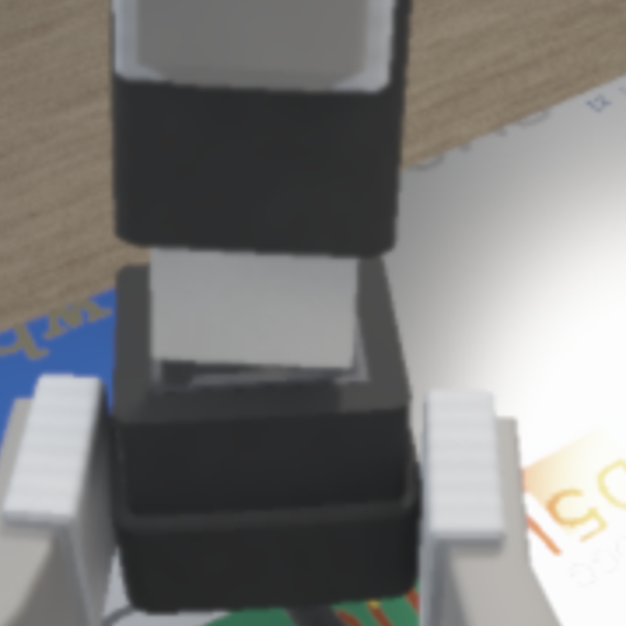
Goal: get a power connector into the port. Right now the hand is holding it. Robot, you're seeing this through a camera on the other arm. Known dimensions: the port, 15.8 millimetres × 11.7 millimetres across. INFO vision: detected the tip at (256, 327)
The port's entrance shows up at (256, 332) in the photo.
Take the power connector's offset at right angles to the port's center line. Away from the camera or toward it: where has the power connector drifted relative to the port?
Toward it
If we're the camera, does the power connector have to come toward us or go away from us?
away from us
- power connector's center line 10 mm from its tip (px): (258, 216)
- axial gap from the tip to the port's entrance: 0.4 cm
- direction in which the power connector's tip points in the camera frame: [-0.07, 0.94, 0.32]
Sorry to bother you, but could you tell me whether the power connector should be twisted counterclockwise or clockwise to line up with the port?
Counterclockwise
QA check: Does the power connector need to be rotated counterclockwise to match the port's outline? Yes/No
Yes
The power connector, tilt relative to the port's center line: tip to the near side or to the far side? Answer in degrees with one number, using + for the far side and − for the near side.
-10.5
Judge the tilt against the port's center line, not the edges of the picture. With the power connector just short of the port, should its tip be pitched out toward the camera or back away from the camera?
Back away from the camera
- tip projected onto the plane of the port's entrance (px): (257, 361)
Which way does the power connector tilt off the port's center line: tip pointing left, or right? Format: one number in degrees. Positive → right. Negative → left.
-2.8
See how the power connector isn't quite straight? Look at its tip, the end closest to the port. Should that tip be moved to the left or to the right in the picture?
Right
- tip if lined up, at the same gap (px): (254, 298)
